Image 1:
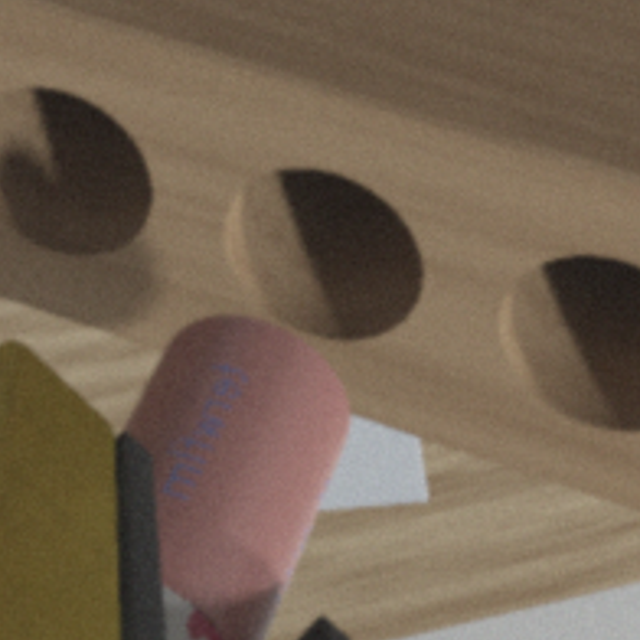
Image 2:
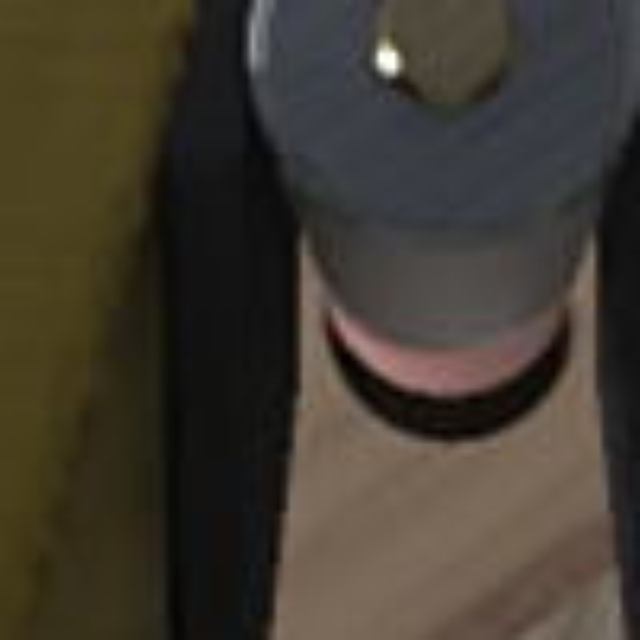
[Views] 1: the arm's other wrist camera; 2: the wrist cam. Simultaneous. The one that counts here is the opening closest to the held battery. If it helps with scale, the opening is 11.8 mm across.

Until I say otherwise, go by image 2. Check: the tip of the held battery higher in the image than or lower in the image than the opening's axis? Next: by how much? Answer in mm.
Higher, 0.5 mm
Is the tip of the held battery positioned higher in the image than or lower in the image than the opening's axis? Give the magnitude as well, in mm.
Higher, 0.5 mm
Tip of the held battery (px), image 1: (256, 392)
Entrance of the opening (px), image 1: (322, 255)
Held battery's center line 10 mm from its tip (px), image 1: (193, 525)
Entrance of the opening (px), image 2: (450, 307)
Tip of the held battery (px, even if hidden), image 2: (447, 262)
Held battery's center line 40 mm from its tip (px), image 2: (447, 73)
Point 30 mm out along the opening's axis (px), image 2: (451, 209)
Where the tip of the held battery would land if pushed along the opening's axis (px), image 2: (447, 294)
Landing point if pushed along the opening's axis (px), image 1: (318, 261)
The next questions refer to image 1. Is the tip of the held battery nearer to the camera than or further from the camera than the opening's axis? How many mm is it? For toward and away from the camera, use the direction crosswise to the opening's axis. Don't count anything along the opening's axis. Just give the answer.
Further, 0.5 mm
